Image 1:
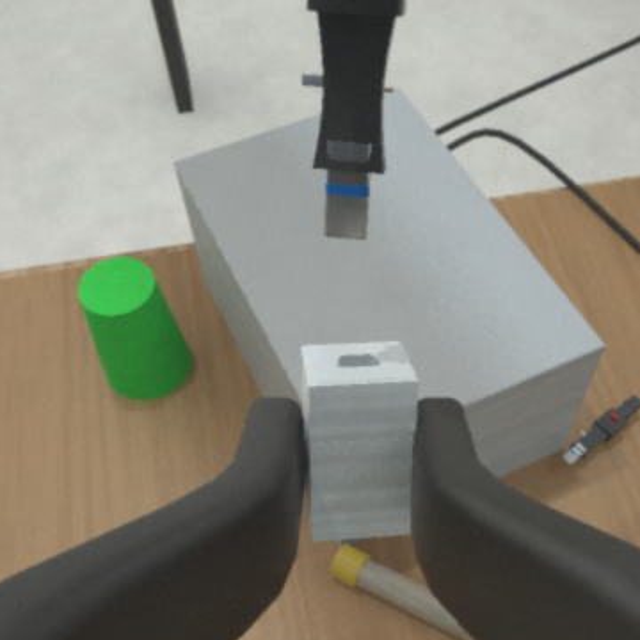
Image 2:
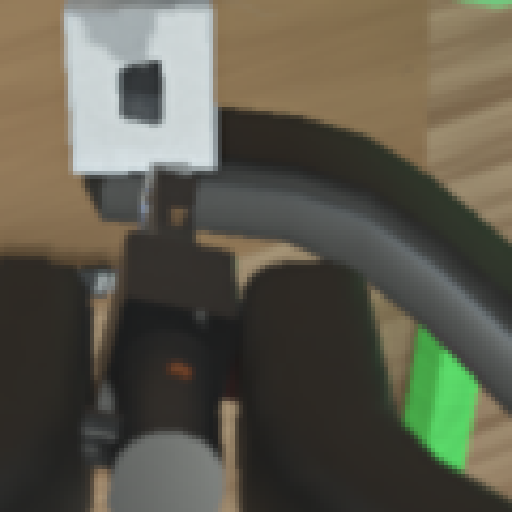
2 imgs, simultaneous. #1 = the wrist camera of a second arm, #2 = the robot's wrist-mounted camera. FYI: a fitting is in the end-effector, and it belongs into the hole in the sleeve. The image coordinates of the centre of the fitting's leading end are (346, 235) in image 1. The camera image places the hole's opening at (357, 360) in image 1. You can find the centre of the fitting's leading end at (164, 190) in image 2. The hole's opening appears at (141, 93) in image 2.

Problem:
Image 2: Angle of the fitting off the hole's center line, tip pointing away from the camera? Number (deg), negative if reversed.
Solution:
+3

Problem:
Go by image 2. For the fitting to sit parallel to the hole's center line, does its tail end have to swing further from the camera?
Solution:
Yes

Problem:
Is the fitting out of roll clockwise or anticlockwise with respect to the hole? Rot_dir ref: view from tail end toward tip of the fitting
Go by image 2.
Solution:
Clockwise

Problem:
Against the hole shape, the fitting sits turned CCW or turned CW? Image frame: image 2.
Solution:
CW

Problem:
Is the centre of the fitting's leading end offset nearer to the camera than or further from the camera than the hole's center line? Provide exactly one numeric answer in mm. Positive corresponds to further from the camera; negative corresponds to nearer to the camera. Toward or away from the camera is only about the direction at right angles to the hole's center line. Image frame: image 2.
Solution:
+1.6

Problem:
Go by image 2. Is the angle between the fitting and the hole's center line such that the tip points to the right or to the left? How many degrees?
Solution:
0°

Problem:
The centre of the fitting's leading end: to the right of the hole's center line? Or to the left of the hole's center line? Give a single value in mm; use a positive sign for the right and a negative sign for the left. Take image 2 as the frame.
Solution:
+1.9

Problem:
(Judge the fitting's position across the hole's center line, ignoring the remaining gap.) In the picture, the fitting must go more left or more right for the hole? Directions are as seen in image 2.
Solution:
More left
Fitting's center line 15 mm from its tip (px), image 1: (353, 95)
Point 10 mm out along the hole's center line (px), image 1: (358, 285)
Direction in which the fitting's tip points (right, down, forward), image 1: [-0.05, 0.86, 0.50]
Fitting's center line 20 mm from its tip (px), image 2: (164, 293)
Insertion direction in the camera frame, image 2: [0.04, -0.44, 0.90]
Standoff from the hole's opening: 16.9 mm
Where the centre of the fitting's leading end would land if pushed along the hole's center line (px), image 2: (164, 113)
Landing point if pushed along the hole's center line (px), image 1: (345, 367)
